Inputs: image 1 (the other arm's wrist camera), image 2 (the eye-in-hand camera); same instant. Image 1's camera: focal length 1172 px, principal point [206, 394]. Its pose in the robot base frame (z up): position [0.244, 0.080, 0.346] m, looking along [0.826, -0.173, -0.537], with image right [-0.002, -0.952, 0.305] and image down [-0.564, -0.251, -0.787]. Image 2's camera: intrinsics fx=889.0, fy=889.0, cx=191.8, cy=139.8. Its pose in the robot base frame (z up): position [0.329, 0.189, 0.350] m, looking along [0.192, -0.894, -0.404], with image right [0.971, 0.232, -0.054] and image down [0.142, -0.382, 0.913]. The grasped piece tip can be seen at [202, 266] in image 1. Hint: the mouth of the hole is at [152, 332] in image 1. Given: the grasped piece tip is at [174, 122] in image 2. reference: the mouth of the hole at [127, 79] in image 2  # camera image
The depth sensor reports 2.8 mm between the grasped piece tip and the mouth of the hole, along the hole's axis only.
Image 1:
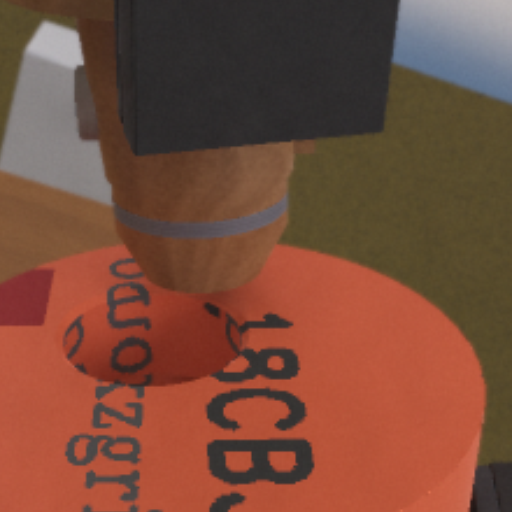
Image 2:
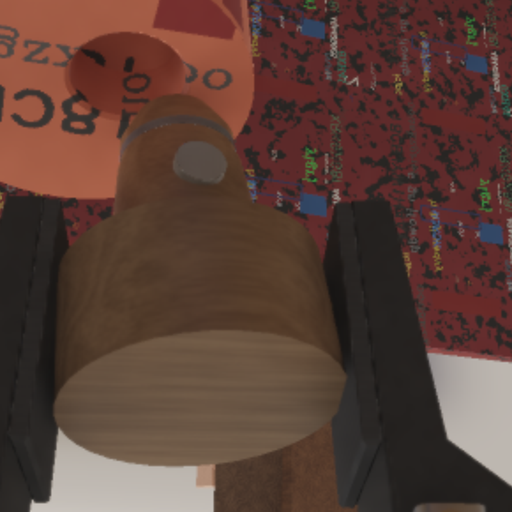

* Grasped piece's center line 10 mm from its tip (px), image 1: [199, 176]
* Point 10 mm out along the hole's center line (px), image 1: [148, 242]
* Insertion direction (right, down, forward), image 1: [0.01, 0.83, 0.56]
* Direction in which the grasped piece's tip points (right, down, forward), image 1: [0.03, 0.86, 0.52]
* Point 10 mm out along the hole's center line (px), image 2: [125, 126]
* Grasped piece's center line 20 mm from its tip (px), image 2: [184, 222]
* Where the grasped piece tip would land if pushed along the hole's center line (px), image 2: [174, 109]
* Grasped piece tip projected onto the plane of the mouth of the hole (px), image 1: [203, 289]
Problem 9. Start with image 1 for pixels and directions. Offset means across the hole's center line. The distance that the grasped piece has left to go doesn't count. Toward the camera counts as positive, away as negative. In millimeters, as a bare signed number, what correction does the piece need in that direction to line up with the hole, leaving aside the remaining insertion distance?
8.5
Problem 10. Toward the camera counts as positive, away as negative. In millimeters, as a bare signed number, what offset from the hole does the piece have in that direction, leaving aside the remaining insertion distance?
-8.5
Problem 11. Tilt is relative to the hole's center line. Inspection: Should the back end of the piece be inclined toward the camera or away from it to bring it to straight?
The back end should be inclined 3° toward the camera.
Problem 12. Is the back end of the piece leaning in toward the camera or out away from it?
away
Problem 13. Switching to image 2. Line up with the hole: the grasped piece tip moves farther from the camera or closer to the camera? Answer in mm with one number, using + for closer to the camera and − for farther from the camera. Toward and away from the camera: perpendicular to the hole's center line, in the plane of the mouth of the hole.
6.7
